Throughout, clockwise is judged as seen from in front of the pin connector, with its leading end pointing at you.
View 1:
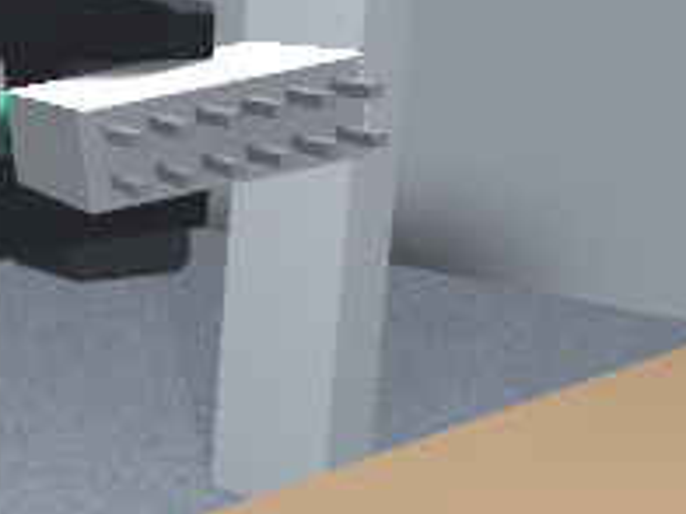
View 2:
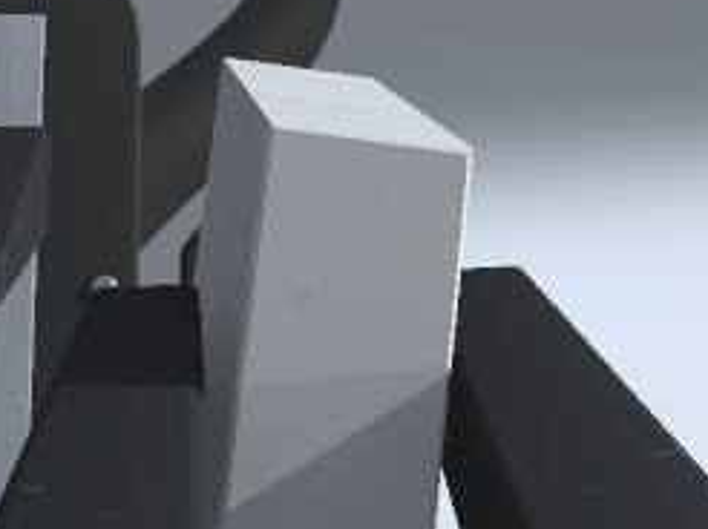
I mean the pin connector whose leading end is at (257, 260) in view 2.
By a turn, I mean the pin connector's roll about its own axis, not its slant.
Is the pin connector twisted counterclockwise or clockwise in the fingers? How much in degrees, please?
11 deg counterclockwise
